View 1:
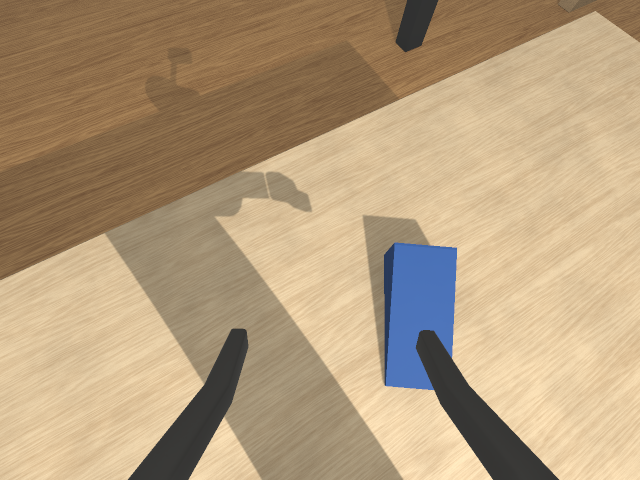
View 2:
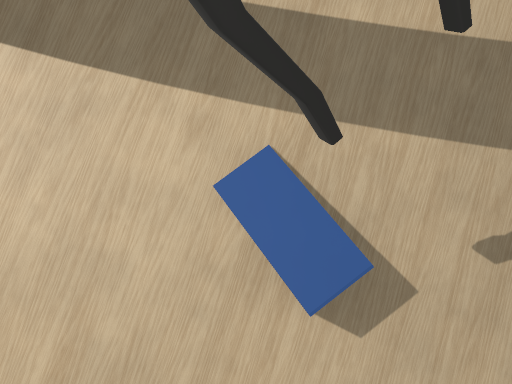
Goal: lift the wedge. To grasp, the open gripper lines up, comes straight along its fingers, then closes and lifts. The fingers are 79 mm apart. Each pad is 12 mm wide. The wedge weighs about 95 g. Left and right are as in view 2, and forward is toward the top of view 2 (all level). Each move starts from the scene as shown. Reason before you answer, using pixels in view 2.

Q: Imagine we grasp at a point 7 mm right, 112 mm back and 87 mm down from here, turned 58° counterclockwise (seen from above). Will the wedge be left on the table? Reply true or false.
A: Open fingertips: (359, 235) and (382, 355)
Their height above the table: 18 mm
Way in: a finger hits the wedge at (337, 237).
Answer: true

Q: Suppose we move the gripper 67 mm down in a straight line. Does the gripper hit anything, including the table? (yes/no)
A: Path of the gripper's tip: (395, 80) to (361, 121)
Height above the table: 106 mm to 39 mm
Nothing is in the way.
Answer: no

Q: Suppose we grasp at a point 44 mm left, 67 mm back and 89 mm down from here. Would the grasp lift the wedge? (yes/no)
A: Open fingertips: (248, 264) and (334, 189)
Their height above the table: 17 mm
Way in: clear.
The fingers overlap it by 7 mm from their tips.
Width at the pads: 51 mm
Once gripped, the pads press on it about 5° from head-on.
Weight: about 95 g
Center of mass: (300, 241)
The pads can hold that.
Answer: yes

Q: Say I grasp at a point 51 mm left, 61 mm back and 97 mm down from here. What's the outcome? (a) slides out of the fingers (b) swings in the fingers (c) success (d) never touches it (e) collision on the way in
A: Open fingertips: (238, 255) and (322, 182)
Their height above the table: 8 mm
Way in: clear.
The fingers overlap it by 13 mm from their tips.
Width at the pads: 51 mm
Once gripped, the pads press on it head-on.
Weight: about 95 g
Center of mass: (300, 241)
The pads can hold that.
Answer: c

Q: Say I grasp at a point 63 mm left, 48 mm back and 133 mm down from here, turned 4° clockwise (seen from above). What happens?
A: Open fingertips: (223, 235) and (302, 176)
Their height above the table: -27 mm
Way in: a finger hits the table at (190, 197).
Answer: A finger hits the table on the way in.
